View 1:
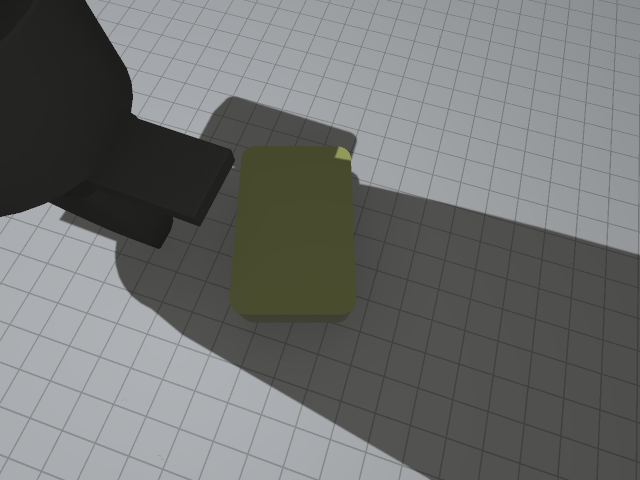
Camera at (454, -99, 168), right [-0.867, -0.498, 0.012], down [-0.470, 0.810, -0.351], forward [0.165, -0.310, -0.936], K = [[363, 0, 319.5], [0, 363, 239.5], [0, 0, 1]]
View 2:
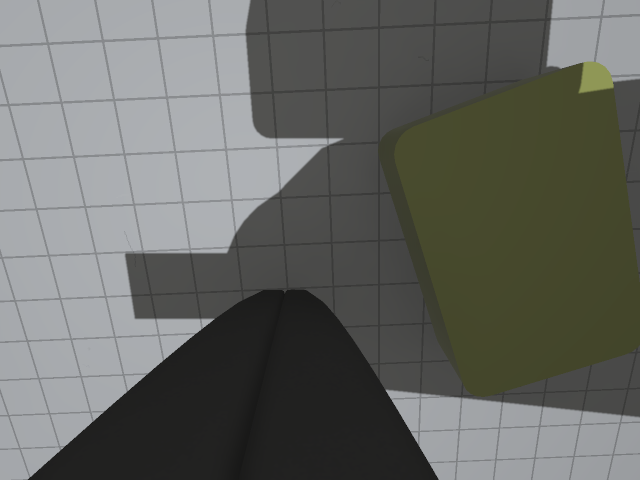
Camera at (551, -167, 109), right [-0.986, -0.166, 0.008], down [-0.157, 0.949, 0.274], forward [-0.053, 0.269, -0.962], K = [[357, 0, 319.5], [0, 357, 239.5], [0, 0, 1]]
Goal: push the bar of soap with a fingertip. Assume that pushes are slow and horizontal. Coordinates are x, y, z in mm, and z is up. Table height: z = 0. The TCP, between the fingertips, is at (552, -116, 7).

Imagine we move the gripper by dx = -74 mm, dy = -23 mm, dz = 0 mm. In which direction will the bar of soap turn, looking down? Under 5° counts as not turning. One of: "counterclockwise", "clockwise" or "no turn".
counterclockwise
